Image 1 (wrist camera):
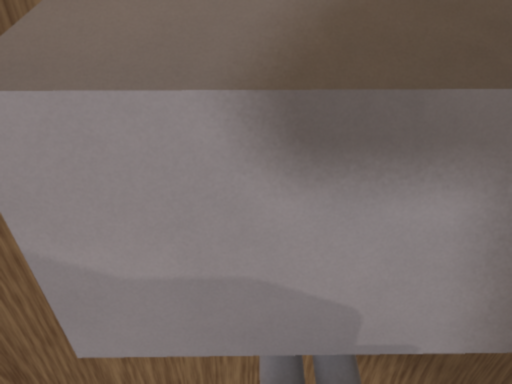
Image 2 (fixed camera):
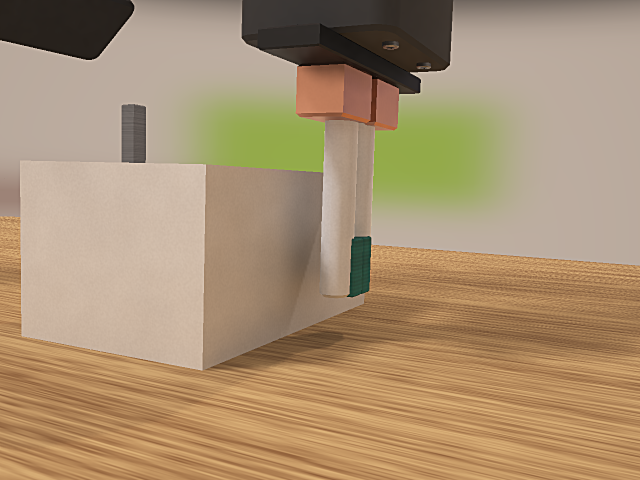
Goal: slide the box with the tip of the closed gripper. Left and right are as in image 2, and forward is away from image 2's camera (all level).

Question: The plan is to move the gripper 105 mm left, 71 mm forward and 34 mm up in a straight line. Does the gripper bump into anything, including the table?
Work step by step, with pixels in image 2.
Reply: Path of the gripper's tip: [344, 292] to [108, 183]
Height above the table: 15 mm to 49 mm
After 12 mm, a finger hits the box at [294, 279].
Answer: Yes
